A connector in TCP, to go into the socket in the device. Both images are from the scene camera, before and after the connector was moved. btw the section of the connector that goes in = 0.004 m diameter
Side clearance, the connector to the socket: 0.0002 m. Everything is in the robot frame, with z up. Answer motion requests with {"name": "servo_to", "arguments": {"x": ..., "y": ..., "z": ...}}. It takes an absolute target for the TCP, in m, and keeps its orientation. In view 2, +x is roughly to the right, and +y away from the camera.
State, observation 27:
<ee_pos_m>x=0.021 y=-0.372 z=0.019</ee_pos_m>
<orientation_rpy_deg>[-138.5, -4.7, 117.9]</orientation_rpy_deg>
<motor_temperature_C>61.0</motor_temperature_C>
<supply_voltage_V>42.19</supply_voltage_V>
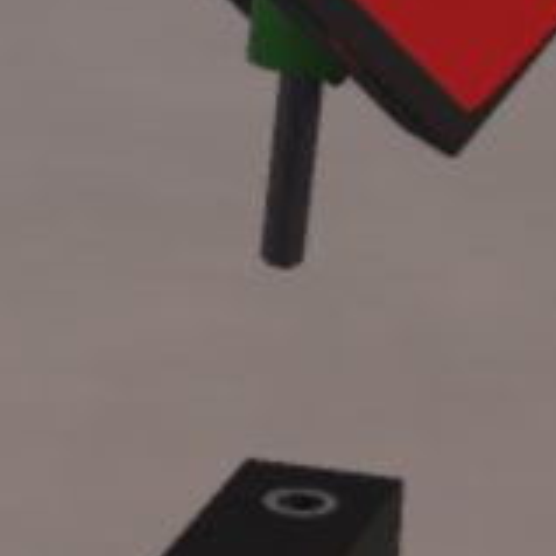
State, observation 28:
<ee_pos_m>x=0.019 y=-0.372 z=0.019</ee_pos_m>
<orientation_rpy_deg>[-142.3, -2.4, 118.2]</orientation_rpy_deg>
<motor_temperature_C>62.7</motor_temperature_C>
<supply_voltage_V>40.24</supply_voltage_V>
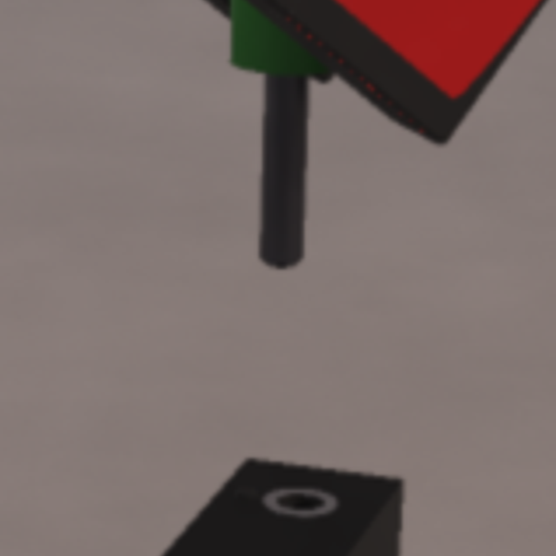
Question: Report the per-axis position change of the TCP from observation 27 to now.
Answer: x=-0.002 y=0.000 z=0.000
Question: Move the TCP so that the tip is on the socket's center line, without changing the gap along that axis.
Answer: {"name": "servo_to", "arguments": {"x": 0.022, "y": -0.376, "z": 0.019}}
